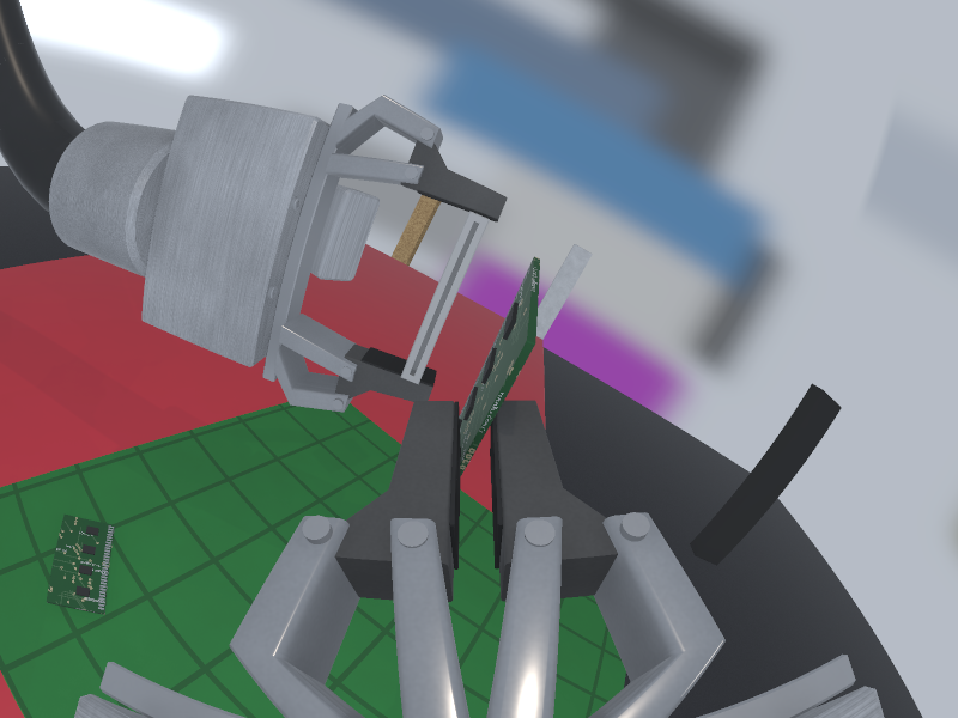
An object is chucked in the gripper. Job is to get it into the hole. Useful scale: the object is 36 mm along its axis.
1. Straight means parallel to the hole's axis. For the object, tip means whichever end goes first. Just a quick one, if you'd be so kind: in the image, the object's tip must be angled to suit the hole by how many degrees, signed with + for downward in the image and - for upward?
+18°
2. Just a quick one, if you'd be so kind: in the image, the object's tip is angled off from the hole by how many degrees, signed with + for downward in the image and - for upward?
-18°
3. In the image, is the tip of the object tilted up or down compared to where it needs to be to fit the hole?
up
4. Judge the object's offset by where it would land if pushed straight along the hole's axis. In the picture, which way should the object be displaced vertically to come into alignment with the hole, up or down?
Up
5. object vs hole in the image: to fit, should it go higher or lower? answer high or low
high
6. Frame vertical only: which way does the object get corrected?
Toward the top
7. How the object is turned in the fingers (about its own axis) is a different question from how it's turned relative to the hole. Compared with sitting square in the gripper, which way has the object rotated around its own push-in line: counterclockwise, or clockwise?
It has rotated clockwise, by 19 degrees.
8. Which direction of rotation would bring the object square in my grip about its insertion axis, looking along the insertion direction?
Counterclockwise
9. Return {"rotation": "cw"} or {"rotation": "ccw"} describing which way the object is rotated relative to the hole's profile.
{"rotation": "ccw"}
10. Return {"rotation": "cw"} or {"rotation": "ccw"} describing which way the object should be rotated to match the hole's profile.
{"rotation": "cw"}
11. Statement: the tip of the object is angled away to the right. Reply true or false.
true
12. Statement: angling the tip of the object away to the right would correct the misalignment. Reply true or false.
false
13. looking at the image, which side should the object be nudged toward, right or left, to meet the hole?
left
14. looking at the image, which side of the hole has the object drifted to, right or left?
right
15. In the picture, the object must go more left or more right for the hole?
More left
